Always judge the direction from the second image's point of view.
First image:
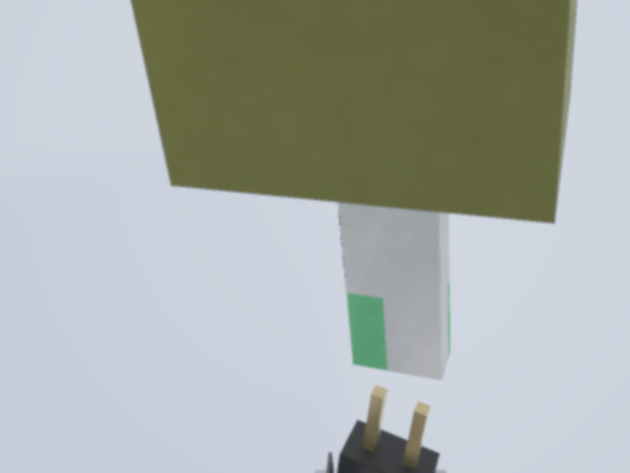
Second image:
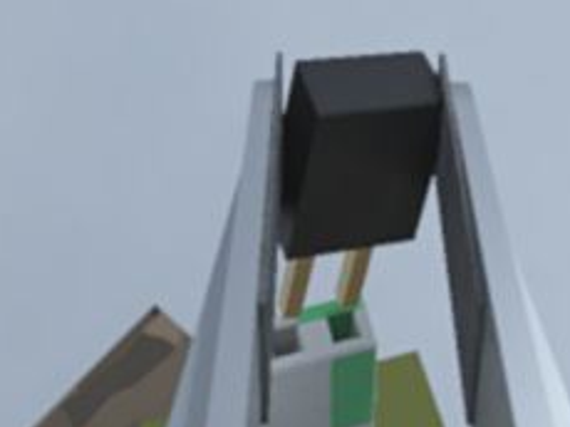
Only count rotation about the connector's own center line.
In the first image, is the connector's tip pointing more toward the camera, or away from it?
Toward
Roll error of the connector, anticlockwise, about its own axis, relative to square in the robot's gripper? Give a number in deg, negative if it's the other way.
19.0
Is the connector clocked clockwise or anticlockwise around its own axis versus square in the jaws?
Anticlockwise
